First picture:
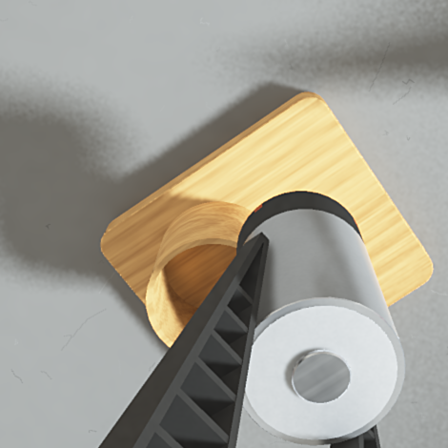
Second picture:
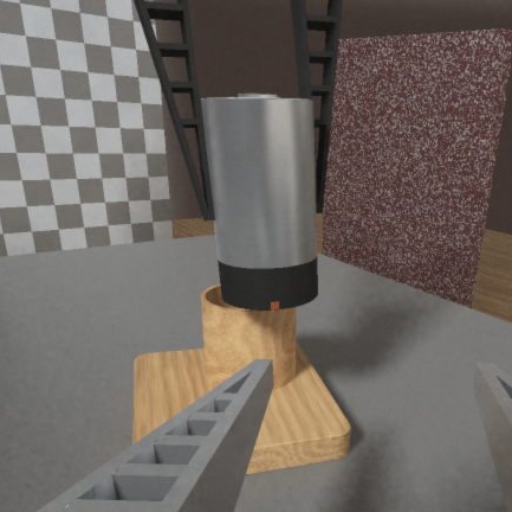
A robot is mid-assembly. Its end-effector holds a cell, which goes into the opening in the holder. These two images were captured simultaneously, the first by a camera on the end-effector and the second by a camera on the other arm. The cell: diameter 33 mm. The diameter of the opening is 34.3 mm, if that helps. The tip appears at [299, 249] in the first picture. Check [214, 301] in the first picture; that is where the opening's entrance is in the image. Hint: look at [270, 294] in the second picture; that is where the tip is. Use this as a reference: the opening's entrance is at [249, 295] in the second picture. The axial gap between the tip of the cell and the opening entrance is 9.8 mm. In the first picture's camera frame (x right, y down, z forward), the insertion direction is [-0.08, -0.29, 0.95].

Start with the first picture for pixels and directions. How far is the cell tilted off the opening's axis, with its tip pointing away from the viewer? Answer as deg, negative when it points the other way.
-3
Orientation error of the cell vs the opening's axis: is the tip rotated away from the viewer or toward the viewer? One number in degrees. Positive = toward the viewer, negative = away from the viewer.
3
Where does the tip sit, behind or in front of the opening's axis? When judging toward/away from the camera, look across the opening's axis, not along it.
In front
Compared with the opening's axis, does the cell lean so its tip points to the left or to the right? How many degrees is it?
Left, 1°
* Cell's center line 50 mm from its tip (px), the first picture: [316, 346]
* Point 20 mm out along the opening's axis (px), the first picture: [210, 333]
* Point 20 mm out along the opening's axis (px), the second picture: [248, 245]
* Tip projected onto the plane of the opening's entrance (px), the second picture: [270, 321]
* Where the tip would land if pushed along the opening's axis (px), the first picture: [297, 237]
